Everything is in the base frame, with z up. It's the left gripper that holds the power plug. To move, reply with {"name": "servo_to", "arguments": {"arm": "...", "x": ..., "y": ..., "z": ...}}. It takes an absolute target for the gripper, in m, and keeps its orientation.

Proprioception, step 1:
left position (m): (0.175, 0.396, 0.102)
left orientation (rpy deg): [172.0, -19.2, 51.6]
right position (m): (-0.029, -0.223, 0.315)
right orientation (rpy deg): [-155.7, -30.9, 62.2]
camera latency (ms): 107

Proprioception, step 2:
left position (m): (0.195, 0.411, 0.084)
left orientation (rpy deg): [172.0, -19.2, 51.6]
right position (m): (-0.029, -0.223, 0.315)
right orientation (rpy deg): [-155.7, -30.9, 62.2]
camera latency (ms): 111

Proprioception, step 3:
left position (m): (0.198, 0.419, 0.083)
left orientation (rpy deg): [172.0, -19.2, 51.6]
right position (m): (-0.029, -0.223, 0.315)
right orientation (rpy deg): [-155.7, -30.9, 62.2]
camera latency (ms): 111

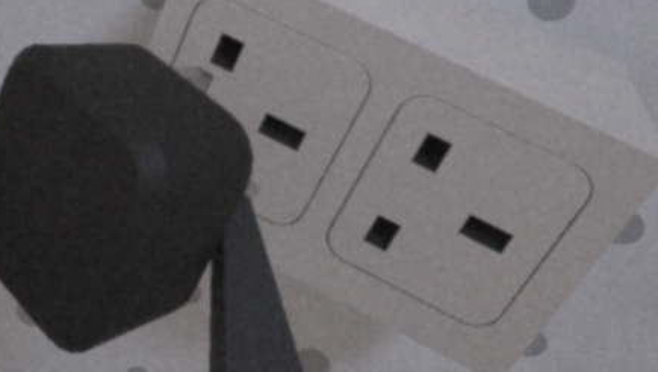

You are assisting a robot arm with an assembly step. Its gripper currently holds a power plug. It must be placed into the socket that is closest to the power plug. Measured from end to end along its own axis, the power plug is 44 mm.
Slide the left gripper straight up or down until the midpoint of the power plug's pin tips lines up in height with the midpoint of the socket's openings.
{"name": "servo_to", "arguments": {"arm": "left", "x": 0.198, "y": 0.419, "z": 0.068}}

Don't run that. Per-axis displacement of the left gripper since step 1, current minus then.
(0.023, 0.023, -0.019)

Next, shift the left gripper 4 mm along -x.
{"name": "servo_to", "arguments": {"arm": "left", "x": 0.194, "y": 0.419, "z": 0.083}}
